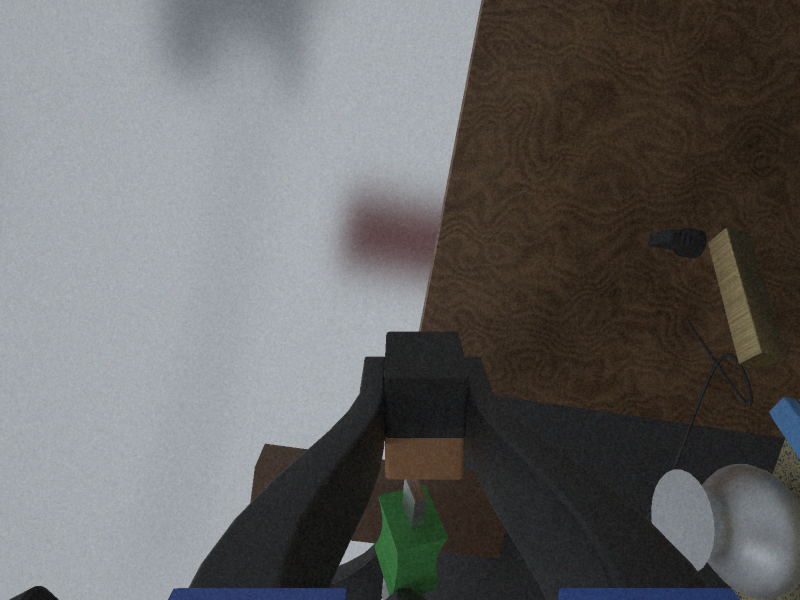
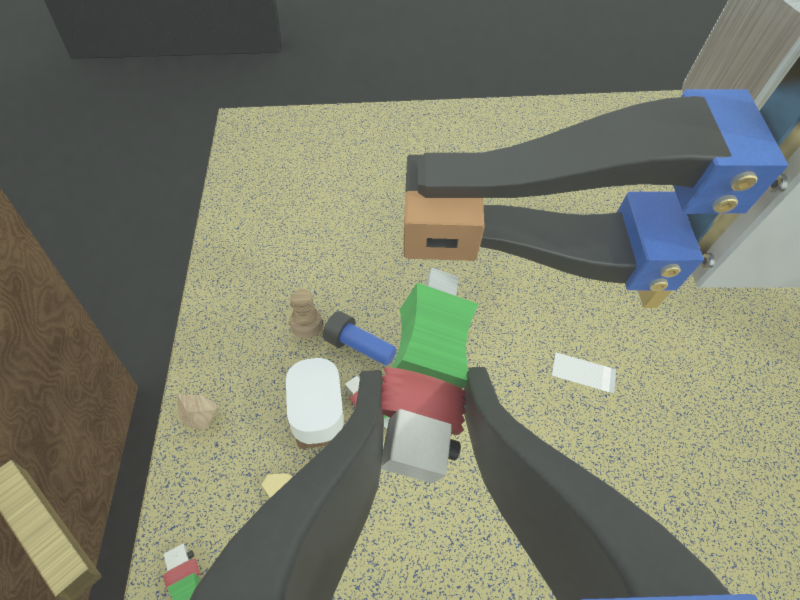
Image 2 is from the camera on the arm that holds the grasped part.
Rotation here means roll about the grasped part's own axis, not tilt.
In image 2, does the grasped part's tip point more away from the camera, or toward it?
away

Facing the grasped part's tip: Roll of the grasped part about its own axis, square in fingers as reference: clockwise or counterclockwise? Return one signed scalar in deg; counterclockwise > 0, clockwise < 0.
+20

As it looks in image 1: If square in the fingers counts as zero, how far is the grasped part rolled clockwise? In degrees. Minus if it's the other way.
-20

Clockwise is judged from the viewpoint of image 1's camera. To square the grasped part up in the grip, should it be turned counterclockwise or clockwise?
clockwise
